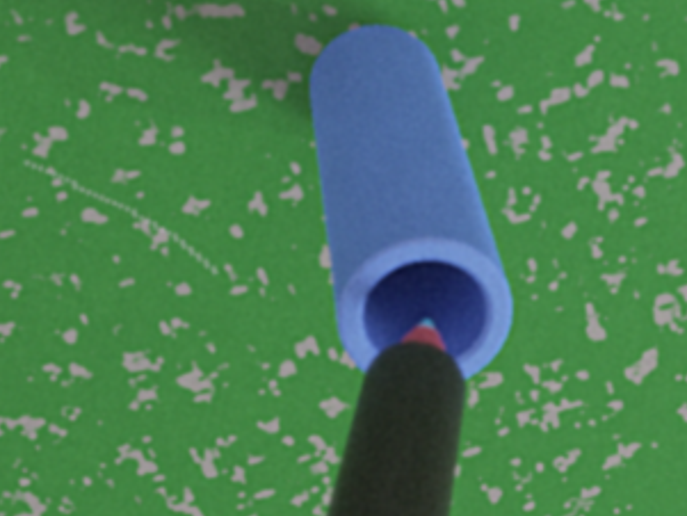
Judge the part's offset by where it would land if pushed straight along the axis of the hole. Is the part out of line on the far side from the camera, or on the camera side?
On the far side from the camera, 0.7 mm.
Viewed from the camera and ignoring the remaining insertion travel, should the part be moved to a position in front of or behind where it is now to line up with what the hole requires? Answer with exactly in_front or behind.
in_front
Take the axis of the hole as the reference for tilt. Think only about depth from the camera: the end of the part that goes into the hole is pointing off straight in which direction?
Away from the camera
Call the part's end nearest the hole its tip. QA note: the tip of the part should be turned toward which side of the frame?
Left
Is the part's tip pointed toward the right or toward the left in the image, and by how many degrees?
Toward the right, 10°
